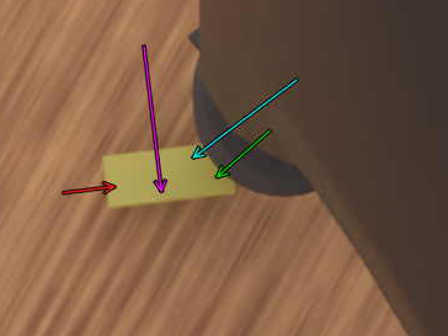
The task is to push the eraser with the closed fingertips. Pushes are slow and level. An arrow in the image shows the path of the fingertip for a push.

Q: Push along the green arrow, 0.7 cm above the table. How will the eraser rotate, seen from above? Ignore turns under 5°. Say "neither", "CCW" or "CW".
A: CW
